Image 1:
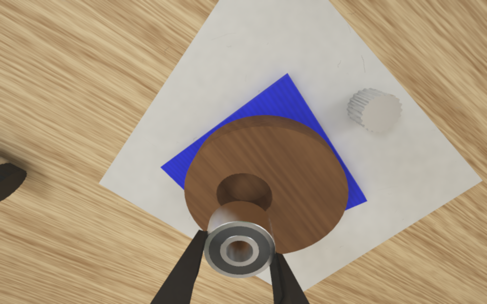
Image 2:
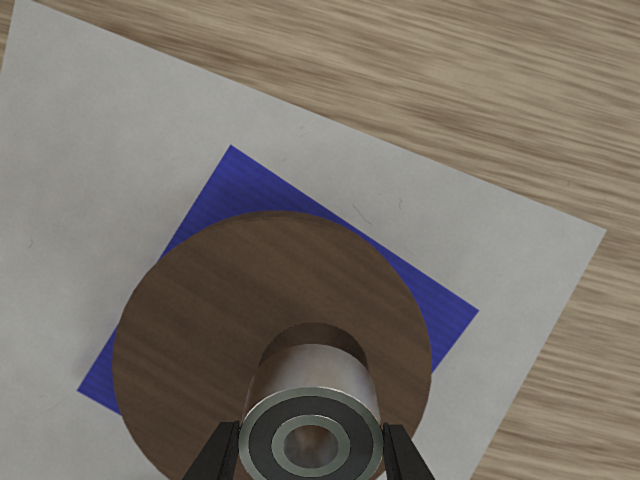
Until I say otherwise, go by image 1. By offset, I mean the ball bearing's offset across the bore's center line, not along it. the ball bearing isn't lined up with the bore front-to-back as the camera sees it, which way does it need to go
forward, toward the camera
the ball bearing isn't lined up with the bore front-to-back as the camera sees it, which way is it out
back, away from the camera
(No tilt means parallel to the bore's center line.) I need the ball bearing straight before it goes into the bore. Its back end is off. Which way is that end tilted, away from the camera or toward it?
Toward the camera.
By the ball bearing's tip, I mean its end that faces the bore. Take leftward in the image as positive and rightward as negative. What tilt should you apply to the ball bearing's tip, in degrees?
-4°
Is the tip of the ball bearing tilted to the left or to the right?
The tip is tilted to the left.
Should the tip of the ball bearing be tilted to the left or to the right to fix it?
The tip should be tilted to the right.
